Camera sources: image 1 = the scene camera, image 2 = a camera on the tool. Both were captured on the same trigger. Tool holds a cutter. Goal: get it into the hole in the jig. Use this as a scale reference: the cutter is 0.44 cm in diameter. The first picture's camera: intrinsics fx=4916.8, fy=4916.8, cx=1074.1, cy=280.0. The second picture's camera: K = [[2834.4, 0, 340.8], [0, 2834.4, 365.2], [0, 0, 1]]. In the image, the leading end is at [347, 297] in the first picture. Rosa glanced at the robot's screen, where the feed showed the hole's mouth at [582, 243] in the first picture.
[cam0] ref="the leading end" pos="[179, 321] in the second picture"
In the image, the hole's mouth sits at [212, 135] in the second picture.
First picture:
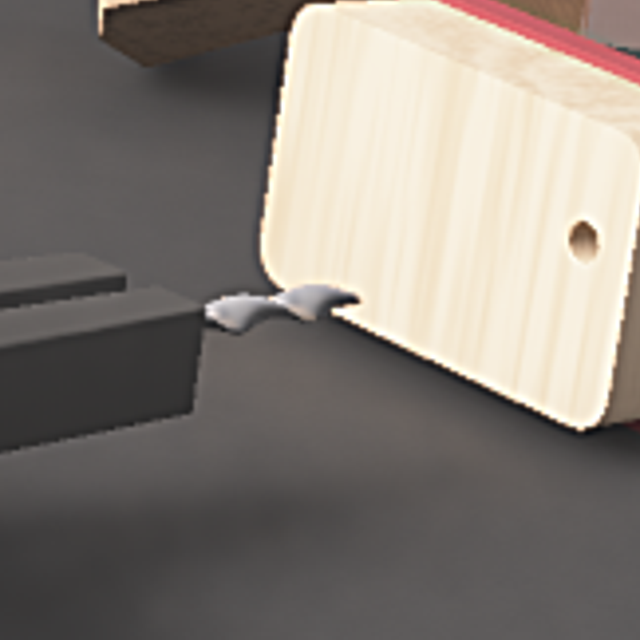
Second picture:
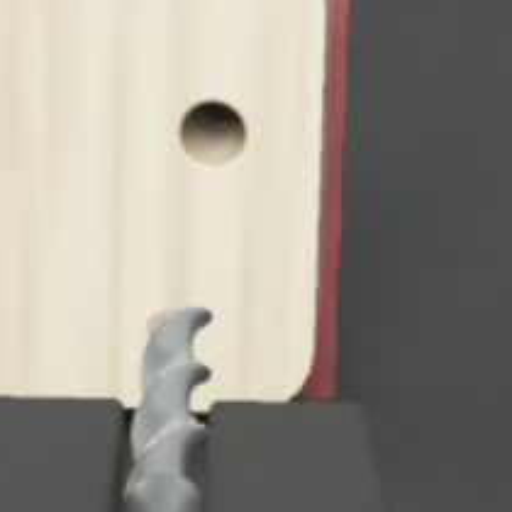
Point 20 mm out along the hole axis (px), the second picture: [190, 204]
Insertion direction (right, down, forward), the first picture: [0.64, -0.09, 0.77]
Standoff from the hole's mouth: 37.1 mm
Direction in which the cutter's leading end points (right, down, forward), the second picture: [-0.03, -0.32, 0.95]
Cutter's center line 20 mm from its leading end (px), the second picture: [171, 427]

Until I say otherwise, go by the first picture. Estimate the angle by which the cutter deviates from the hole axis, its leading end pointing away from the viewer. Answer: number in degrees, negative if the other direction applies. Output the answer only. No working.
3
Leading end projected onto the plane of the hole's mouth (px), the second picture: [222, 173]
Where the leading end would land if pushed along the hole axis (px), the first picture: [583, 268]

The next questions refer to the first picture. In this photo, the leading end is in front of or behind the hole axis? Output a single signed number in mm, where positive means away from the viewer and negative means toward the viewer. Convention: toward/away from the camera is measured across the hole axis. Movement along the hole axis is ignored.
0.4
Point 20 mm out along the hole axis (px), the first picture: [458, 257]

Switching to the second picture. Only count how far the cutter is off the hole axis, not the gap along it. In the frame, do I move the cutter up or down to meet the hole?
up

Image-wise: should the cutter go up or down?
Up

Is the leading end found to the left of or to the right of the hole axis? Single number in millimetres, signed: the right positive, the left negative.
0.7

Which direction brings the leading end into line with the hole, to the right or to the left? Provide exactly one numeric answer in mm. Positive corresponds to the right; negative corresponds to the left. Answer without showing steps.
-0.7
